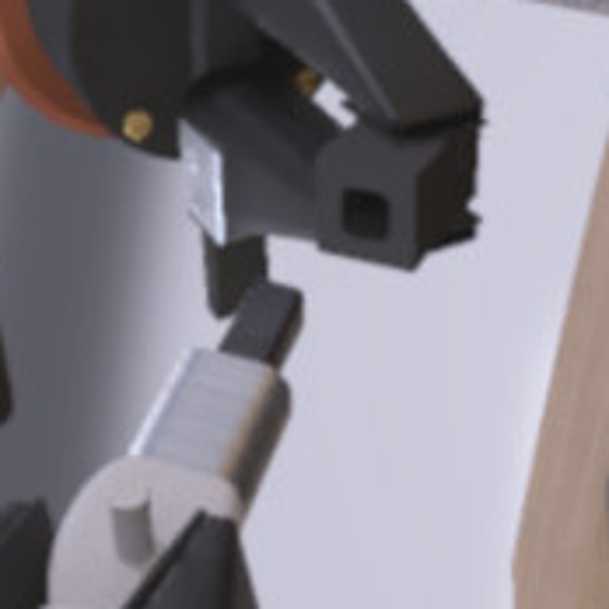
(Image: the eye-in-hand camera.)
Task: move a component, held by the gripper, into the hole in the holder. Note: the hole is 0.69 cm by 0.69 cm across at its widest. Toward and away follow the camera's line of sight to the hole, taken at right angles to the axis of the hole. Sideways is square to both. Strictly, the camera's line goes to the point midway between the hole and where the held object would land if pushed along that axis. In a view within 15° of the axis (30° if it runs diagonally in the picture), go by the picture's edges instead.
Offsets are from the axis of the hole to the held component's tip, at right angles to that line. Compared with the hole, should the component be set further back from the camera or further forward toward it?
Further back
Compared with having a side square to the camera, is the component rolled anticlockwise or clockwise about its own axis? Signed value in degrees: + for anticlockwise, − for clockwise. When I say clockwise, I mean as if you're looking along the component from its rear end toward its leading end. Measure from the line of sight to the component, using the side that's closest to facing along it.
19
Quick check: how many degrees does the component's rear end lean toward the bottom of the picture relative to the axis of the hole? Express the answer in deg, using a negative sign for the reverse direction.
10
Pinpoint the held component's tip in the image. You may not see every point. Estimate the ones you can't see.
(279,303)
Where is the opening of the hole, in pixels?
(364,215)
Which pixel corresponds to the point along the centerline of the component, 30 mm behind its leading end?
(177,508)
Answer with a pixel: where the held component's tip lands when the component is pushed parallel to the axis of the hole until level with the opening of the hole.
(379,194)
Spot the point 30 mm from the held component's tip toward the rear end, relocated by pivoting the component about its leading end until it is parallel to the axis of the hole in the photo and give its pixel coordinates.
(133,472)
